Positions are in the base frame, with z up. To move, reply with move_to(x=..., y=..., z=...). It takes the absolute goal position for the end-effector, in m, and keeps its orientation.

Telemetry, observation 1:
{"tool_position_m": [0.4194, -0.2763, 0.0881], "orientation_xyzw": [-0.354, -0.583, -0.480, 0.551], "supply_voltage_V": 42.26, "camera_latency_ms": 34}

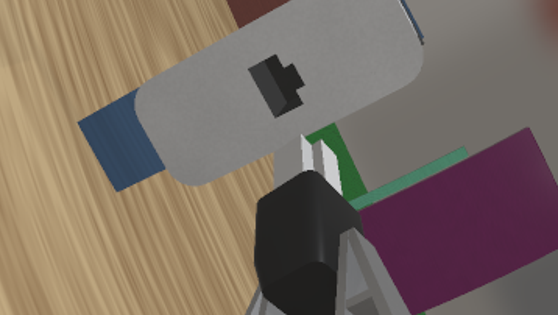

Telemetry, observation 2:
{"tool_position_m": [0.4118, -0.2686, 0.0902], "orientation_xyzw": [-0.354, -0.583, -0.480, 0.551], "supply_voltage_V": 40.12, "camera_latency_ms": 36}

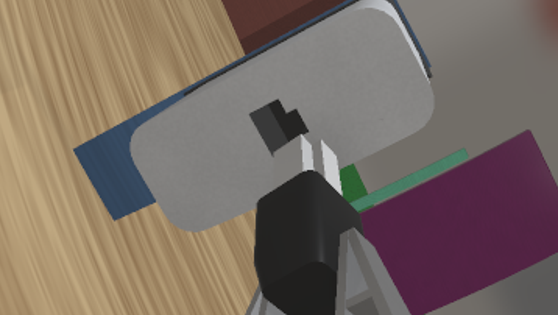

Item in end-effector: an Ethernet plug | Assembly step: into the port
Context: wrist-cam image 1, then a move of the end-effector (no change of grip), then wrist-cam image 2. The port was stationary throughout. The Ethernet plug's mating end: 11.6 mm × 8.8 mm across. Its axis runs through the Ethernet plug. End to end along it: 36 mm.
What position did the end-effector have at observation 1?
[0.4194, -0.2763, 0.0881]
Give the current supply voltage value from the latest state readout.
40.12 V
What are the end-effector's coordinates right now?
[0.4118, -0.2686, 0.0902]
